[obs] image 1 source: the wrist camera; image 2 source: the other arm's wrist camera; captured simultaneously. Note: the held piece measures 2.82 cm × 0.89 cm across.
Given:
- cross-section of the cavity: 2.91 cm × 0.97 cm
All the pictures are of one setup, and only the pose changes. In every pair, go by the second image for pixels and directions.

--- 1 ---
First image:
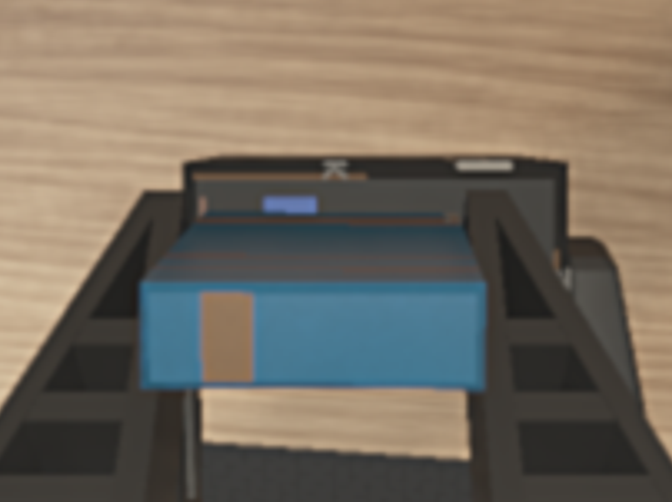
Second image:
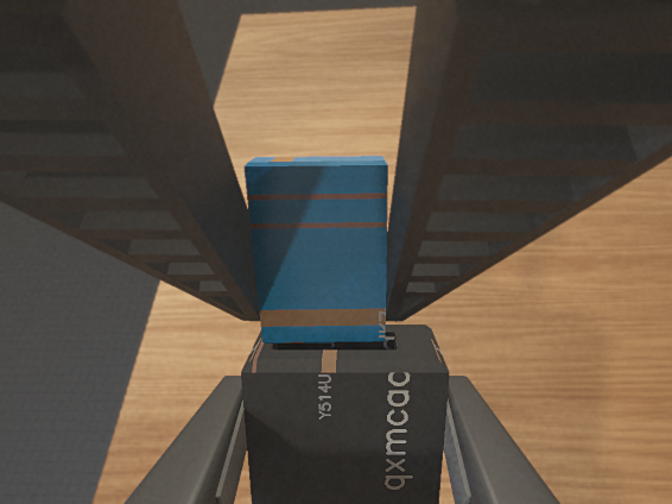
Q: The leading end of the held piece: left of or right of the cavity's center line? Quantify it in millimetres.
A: 2.3 mm left
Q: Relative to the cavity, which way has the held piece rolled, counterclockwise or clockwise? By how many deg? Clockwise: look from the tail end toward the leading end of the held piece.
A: 0 degrees
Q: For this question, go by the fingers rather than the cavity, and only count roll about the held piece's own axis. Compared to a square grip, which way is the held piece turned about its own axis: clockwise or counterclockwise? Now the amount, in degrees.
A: 0 degrees
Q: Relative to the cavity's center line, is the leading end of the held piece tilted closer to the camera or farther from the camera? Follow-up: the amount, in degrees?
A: 5 degrees farther
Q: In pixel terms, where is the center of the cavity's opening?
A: (335,340)
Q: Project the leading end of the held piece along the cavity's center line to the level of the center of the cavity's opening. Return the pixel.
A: (325,337)

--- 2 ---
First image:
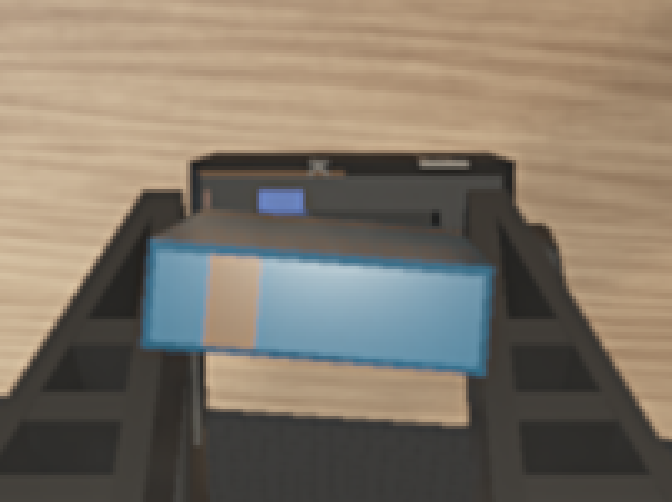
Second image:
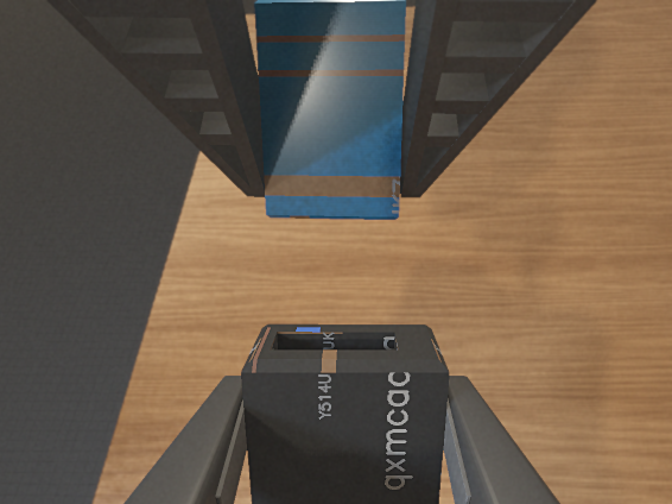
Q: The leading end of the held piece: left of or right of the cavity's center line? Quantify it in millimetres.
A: 0.1 mm right
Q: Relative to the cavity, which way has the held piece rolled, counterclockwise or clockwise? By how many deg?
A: 5 degrees clockwise
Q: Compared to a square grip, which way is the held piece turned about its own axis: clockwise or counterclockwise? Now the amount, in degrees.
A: 5 degrees clockwise
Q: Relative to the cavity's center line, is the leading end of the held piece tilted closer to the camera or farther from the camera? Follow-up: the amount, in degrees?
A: 1 degree closer
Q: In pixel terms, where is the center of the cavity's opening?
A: (335,340)
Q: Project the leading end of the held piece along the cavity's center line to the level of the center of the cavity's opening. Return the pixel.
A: (335,336)
